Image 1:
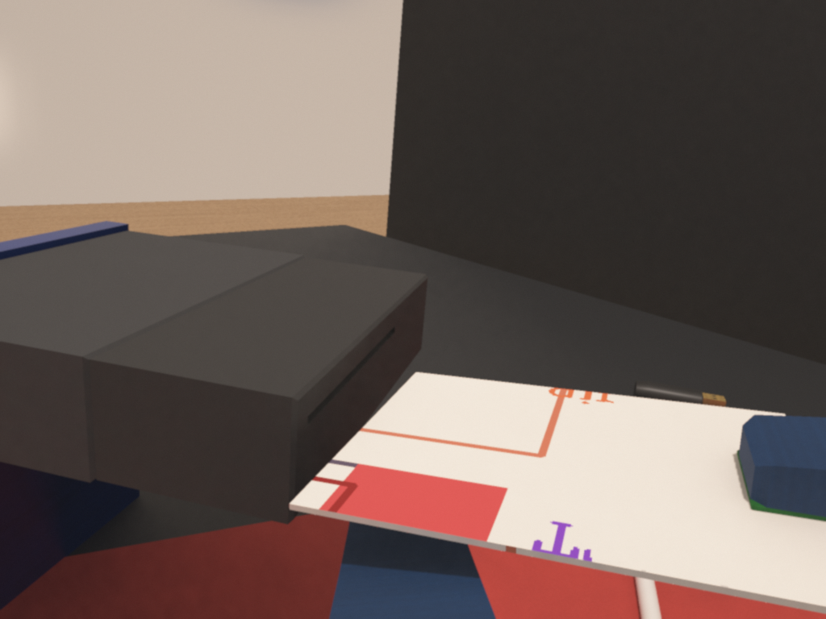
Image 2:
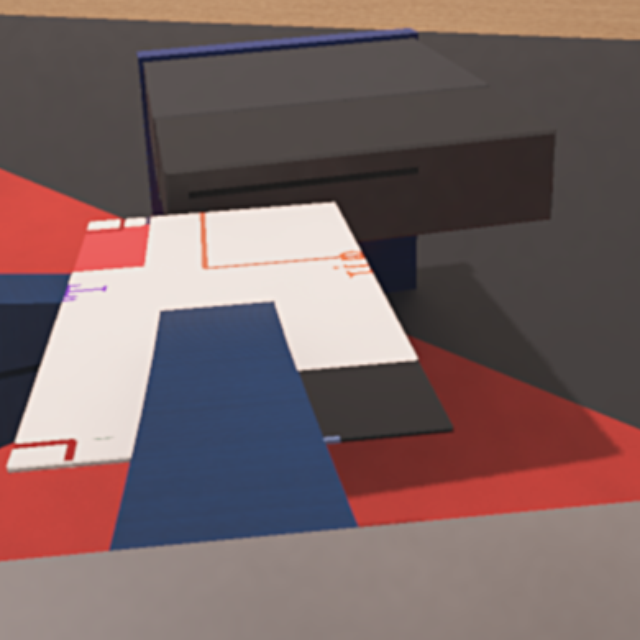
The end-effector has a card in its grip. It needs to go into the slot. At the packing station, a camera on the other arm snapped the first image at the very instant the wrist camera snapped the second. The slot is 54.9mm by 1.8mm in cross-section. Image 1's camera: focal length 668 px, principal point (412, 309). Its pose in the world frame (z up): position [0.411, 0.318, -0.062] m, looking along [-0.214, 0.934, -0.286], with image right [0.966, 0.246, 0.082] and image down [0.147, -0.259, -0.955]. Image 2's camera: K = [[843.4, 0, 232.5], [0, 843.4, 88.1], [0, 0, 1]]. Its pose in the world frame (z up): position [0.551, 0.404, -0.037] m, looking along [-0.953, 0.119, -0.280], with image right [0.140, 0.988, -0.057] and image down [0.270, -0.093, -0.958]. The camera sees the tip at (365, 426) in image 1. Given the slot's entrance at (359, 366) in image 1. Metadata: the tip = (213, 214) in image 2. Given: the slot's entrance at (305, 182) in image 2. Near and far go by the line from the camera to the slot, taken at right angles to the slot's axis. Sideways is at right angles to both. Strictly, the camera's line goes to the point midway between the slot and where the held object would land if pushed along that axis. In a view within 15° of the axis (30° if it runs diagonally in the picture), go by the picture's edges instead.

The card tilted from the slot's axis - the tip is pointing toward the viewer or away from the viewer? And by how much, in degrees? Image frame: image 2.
6.7° away
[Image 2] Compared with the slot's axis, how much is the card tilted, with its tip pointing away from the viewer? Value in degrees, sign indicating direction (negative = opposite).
+6.7
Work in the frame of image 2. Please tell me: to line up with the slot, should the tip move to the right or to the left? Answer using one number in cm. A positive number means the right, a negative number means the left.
+2.2
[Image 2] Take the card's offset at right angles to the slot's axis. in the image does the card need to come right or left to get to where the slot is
right
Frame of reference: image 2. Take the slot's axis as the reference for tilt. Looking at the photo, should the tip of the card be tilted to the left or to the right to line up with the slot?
To the left.
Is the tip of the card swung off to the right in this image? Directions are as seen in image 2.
Yes.
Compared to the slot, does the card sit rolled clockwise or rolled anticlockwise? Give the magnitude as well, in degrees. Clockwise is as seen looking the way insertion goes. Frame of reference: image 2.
0.0°
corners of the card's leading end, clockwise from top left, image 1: (413, 374), (413, 378), (293, 504), (293, 498)
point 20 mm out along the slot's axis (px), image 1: (453, 382)
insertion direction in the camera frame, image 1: [-0.97, -0.15, 0.21]
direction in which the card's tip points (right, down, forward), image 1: [-0.95, -0.08, 0.32]
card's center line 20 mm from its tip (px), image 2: (215, 247)
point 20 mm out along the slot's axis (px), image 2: (326, 218)
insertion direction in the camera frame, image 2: [-0.14, -0.27, 0.95]
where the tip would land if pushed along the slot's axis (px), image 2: (208, 198)
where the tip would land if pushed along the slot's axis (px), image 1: (317, 417)
